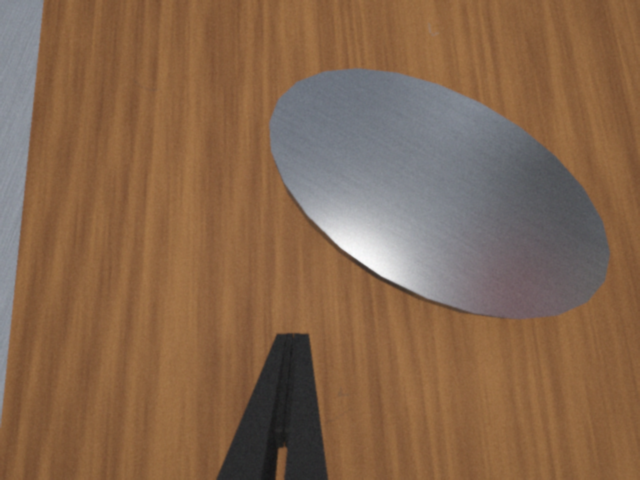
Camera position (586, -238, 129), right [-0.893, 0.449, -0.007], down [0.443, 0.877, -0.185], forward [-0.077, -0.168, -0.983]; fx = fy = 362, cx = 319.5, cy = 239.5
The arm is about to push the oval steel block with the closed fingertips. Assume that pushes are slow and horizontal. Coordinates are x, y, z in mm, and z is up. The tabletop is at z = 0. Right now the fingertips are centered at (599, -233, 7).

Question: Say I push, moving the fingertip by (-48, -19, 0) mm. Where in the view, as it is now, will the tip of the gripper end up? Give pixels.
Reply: (395, 224)

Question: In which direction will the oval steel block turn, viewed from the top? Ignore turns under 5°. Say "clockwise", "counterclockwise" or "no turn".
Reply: no turn

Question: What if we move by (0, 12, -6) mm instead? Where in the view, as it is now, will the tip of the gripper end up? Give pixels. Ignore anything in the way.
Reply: (310, 371)

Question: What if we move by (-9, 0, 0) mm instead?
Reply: (317, 327)

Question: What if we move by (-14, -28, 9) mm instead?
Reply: (293, 242)

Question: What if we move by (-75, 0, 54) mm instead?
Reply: (617, 185)
